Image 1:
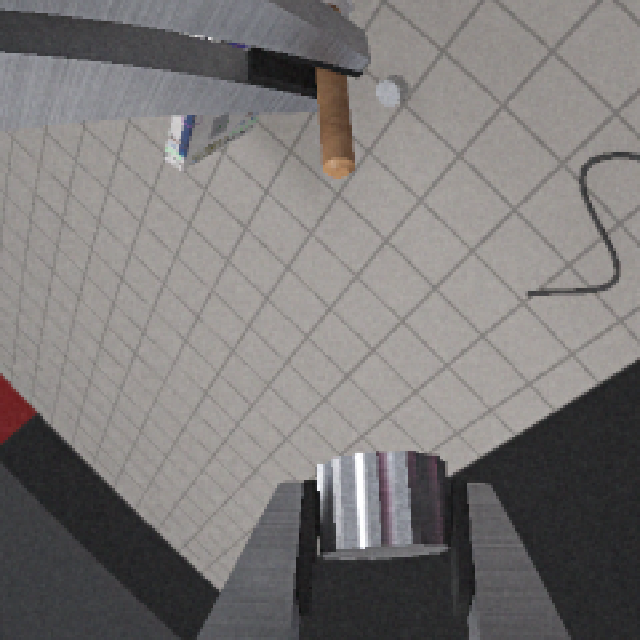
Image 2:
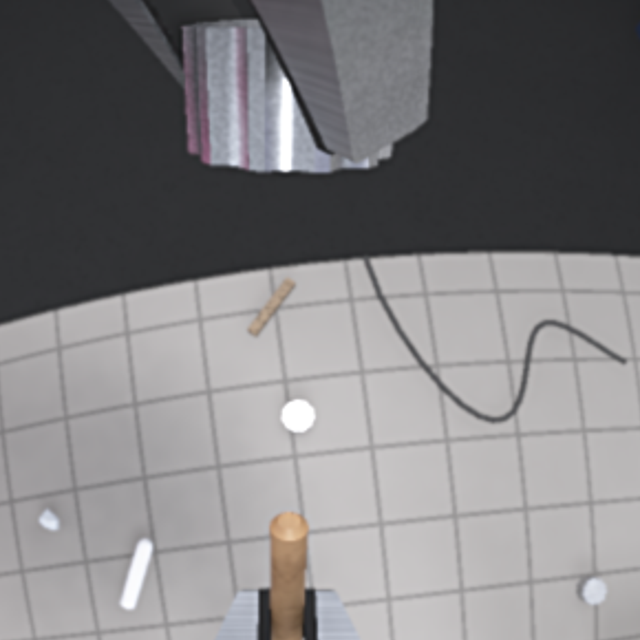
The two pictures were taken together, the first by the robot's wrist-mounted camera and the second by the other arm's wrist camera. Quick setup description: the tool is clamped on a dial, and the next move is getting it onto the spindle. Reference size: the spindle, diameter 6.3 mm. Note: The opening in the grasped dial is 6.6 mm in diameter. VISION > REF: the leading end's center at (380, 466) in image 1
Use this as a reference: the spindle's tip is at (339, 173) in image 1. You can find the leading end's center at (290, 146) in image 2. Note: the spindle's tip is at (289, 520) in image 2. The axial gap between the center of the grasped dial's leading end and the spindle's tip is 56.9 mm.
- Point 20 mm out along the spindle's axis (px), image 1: (346, 264)
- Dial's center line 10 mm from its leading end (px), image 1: (384, 526)
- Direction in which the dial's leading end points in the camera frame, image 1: [-0.05, -0.98, 0.19]
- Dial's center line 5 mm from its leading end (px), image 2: (291, 104)
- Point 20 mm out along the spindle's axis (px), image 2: (291, 421)
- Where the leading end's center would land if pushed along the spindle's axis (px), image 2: (285, 506)
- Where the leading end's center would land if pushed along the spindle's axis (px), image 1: (355, 175)
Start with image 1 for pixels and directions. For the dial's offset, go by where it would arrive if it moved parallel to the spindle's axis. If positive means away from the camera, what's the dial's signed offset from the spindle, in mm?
+1.3 mm
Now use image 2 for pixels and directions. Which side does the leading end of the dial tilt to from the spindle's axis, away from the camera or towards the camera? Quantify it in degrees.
1 deg away
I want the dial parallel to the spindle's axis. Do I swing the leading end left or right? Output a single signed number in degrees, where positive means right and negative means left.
0
